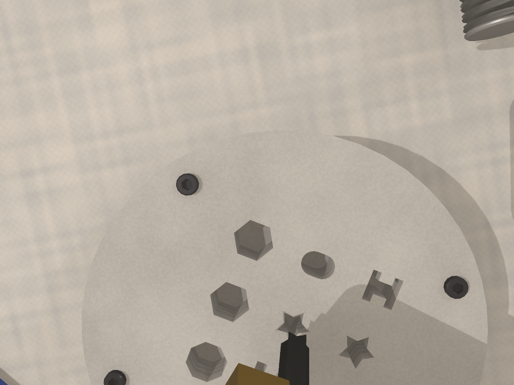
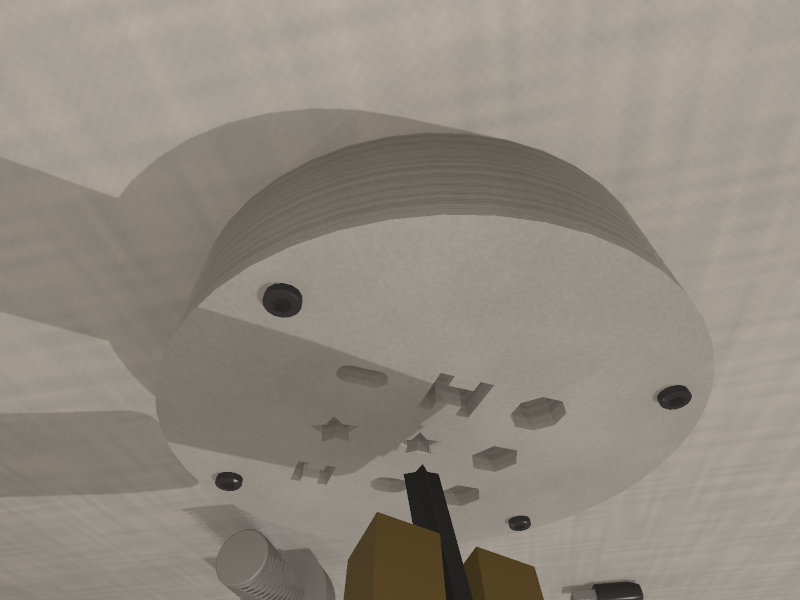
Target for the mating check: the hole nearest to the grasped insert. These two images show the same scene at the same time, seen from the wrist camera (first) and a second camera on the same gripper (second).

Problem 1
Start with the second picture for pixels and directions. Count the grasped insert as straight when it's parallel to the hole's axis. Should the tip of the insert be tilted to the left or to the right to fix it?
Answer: The tip should be tilted to the right.
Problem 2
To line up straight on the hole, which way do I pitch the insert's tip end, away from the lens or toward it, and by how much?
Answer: Toward the lens, 17°
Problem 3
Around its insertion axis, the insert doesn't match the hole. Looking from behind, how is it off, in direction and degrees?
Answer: Clockwise by 5°
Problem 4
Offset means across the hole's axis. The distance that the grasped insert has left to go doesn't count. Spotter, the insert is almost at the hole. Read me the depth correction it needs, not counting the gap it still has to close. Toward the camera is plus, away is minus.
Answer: -0.7 mm
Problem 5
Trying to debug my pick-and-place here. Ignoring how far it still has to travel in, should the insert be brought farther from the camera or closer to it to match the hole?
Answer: Farther
